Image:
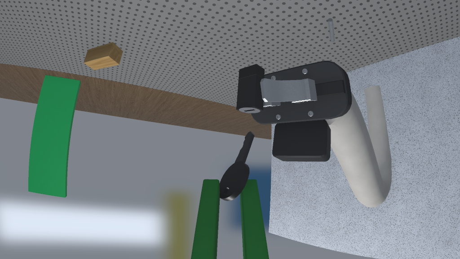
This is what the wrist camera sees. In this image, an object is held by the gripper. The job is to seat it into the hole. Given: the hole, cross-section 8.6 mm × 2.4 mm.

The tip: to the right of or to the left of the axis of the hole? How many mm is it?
right, 1 mm
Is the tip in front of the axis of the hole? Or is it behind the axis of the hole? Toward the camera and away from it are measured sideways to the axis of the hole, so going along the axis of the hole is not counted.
in front
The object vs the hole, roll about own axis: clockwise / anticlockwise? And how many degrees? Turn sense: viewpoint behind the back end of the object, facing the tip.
Can't tell exactly from this view: somewhere between 12 deg clockwise and 23 deg anticlockwise. A closer look or another angle would help.
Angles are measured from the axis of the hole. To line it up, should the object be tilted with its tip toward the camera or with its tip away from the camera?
Tilt it 26° with its tip toward the camera.
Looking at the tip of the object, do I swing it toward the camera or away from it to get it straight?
Toward
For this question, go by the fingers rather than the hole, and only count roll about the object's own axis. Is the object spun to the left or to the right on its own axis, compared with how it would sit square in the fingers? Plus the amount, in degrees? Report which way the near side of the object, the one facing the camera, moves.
Unclear from this view: probably between 22 deg right and 57 deg right. I'd look again from closer, or from another side.
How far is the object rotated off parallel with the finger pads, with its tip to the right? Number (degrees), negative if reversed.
20
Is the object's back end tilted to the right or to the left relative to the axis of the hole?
left
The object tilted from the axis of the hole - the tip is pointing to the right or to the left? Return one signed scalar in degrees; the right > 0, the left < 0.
13
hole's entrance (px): [249, 110]
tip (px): [250, 132]
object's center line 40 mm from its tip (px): [227, 194]
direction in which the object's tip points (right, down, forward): [0.34, -0.77, 0.54]
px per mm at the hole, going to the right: 1.5
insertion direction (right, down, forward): [0.08, -0.98, 0.16]
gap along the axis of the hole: 16 mm
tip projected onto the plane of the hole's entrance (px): [252, 107]
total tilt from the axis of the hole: 29 deg
